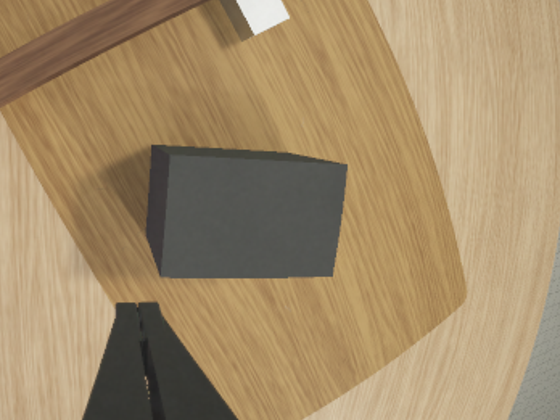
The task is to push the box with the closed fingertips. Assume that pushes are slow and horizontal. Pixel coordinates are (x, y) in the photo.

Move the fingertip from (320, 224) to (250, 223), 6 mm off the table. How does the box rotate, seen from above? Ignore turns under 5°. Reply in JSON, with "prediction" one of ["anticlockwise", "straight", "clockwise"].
{"prediction": "clockwise"}
